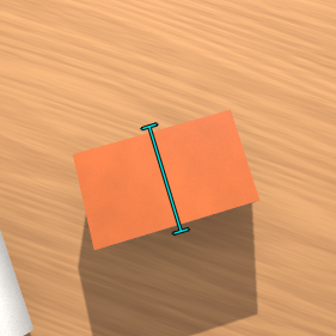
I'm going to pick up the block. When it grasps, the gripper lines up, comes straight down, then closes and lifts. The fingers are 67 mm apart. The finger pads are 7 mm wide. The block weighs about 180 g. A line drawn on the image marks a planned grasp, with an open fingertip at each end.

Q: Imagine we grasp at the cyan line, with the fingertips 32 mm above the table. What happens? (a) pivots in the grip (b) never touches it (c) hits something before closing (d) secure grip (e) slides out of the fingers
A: d
